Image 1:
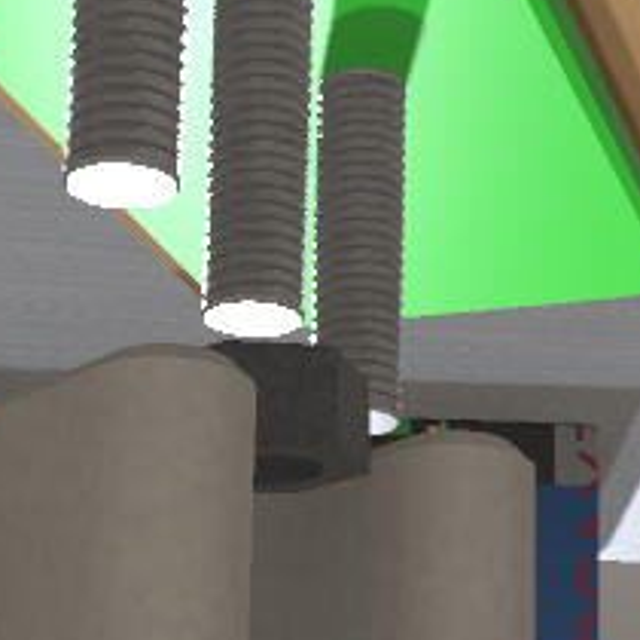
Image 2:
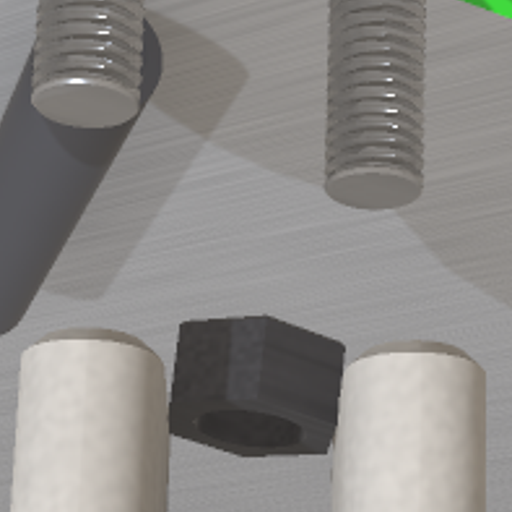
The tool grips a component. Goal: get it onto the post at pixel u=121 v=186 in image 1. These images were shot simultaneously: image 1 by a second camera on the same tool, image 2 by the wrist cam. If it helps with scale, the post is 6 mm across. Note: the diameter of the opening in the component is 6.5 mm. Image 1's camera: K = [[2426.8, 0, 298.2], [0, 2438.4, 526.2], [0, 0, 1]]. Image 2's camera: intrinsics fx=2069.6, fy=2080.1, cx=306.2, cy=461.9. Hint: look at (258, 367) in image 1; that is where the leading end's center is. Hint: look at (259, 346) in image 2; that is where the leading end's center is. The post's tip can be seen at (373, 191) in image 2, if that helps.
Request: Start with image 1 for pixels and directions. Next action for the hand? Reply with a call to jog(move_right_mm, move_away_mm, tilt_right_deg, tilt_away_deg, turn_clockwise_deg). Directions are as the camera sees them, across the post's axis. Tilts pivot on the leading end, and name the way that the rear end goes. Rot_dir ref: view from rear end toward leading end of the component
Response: jog(-7.1, -1.1, -3, -4, 0)
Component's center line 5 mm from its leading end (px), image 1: (259, 468)
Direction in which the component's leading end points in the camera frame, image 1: [-0.01, -0.98, 0.20]
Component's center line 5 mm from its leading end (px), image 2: (250, 427)
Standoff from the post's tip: 8.6 mm
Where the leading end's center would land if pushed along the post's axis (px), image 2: (264, 209)
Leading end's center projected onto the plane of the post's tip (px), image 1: (264, 202)
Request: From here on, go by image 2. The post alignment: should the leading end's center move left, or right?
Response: Right
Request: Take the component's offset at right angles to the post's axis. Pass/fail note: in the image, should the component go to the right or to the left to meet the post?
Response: To the right
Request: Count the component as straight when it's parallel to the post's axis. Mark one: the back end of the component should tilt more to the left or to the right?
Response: right
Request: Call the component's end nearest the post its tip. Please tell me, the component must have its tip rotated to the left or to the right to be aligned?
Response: To the left.
